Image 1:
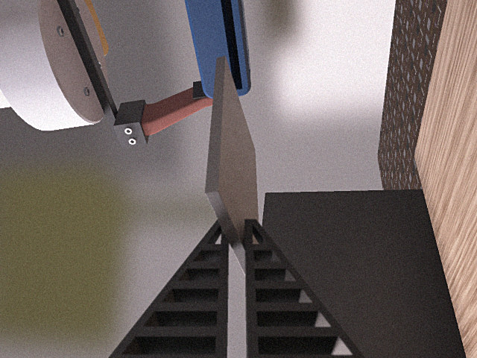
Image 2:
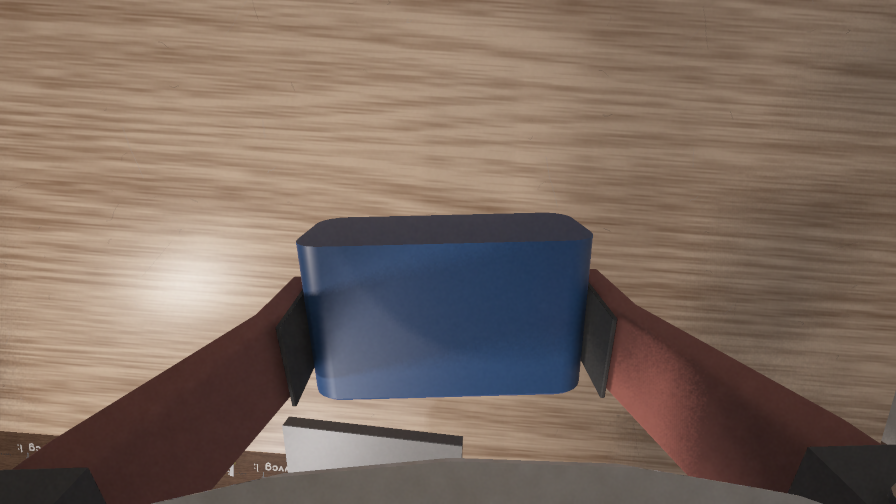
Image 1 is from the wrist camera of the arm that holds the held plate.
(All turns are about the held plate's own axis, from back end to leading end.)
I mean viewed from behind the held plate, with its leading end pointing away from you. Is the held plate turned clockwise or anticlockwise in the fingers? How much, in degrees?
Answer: Anticlockwise, 16°
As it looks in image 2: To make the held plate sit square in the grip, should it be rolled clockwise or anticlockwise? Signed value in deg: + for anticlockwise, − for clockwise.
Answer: +16
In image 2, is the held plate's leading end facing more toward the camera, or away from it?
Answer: Toward
